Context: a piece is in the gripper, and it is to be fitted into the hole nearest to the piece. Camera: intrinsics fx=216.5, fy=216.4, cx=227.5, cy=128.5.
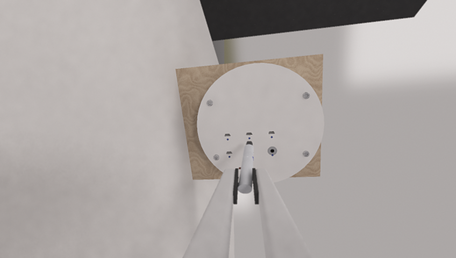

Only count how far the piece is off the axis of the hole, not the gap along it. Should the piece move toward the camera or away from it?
toward
